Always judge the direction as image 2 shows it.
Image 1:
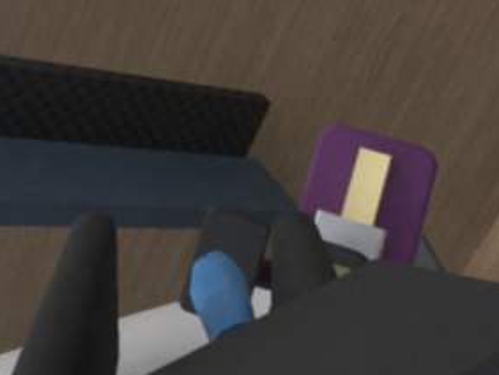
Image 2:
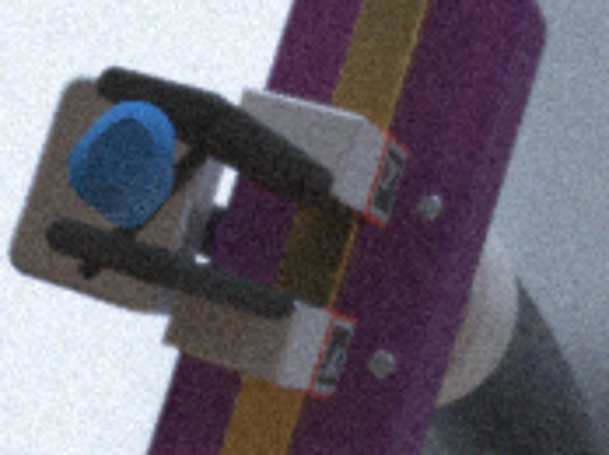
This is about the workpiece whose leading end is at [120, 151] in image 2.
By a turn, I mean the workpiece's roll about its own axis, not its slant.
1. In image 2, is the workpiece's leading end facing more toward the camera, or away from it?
toward
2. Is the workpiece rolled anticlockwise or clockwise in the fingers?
clockwise
